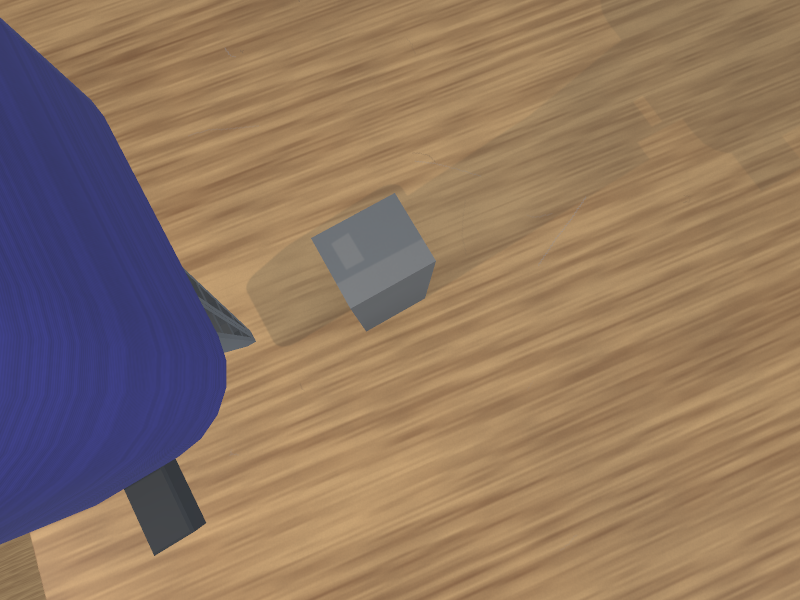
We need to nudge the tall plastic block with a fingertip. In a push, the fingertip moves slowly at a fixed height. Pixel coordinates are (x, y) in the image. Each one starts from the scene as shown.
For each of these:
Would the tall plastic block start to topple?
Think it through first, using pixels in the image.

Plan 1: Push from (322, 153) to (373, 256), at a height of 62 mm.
Center of mass: (378, 273)
The push is 62 mm up, and the edge of the base is 15 mm past the center of mass.
Tipping takes table friction over about 0.2, and most tables have more.
Answer: Yes.

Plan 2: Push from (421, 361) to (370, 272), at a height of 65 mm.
Center of mass: (378, 273)
The push is 65 mm up, and the edge of the base is 15 mm past the center of mass.
Tipping takes table friction over about 0.2, and most tables have more.
Answer: Yes.
